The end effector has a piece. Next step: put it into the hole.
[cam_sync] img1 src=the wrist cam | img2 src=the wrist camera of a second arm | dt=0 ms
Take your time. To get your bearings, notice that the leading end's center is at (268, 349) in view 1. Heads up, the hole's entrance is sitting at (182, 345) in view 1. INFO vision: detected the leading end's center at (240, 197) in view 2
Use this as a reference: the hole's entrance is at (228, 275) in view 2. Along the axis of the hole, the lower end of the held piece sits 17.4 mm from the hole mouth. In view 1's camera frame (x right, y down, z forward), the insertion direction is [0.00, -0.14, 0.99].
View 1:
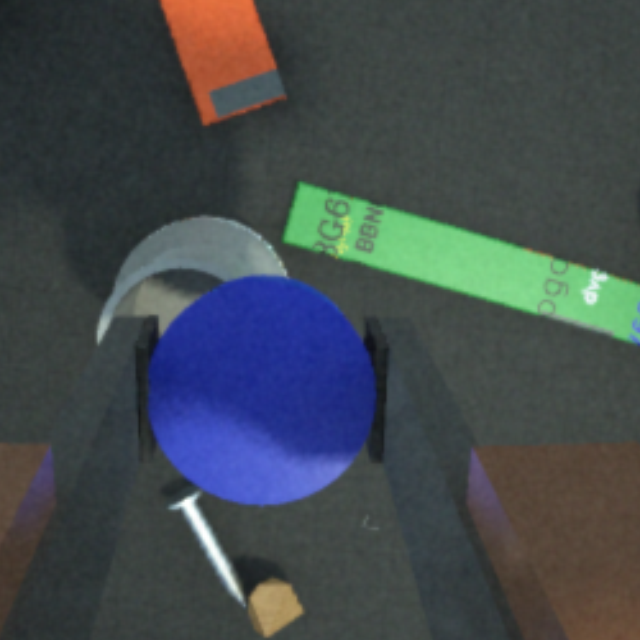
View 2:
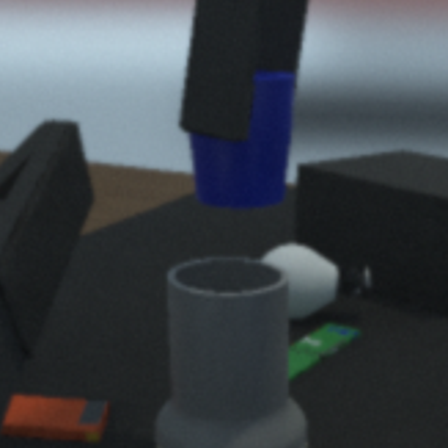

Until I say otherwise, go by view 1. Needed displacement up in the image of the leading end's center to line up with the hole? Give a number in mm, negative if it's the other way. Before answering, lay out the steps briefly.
Leading end at (268, 349), hole at (182, 345)
Gap along the axis ≈ 17.4 mm
Pushed straight in, it lands at (268, 332)
Its miss has a component of 13.0 px up in the image
Scale that way ≈ 5.38 px/mm
Offset = 13.0 / 5.38 = 2.4 mm
Answer: -2.4
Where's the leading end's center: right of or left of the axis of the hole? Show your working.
Leading end at (268, 349), hole at (182, 345)
Gap along the axis ≈ 17.4 mm
Pushed straight in, it lands at (268, 332)
Its miss has a component of 86.6 px right
Scale that way ≈ 5.45 px/mm
Offset = 86.6 / 5.45 = 15.9 mm
Answer: right
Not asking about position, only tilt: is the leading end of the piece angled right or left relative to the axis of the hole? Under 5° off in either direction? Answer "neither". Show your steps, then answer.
Leading end at (268, 349)
30 mm back along its center line: (261, 389)
If it were straight, that would be at (265, 390)
The difference has a component of 4.3 px left
At about 7.51 px/mm, that's 4.3 / 7.51 = 0.6 mm
Its tail end leans asin(0.6 / 30) = 1° that way, so its leading end points right
Answer: neither
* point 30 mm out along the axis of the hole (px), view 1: (163, 380)
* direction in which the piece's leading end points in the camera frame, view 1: [0.01, -0.13, 0.99]
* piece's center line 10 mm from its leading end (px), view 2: (240, 161)
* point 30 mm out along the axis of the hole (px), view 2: (227, 162)
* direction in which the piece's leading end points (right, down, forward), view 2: [-0.02, 1.00, 0.09]
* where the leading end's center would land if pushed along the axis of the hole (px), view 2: (240, 258)
